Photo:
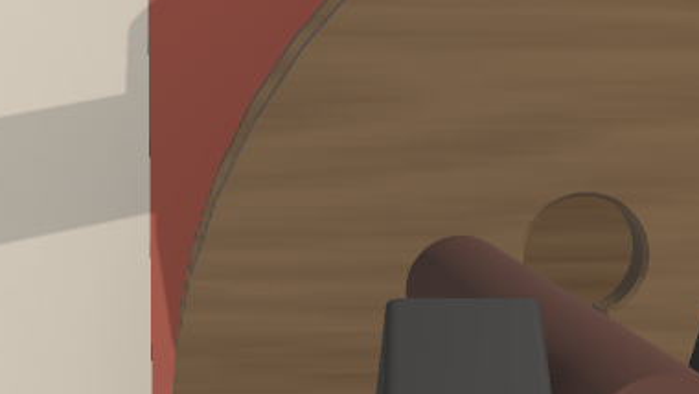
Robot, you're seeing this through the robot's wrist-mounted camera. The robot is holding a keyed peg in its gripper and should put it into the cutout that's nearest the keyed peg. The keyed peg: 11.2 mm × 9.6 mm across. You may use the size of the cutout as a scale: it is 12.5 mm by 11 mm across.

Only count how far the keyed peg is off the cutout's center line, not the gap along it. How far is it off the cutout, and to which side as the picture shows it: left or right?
12.0 mm to the left
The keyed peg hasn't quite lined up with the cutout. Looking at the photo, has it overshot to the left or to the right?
It has overshot to the left.
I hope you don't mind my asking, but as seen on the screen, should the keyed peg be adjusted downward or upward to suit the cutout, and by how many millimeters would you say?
Upward, 2.0 mm
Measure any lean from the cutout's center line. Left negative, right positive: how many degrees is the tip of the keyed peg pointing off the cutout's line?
-2°
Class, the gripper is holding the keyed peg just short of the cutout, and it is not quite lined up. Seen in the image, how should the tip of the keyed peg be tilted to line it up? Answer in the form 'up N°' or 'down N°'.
up 2°
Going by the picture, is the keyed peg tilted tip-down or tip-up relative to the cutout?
tip-down
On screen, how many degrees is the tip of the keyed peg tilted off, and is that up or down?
2°, down
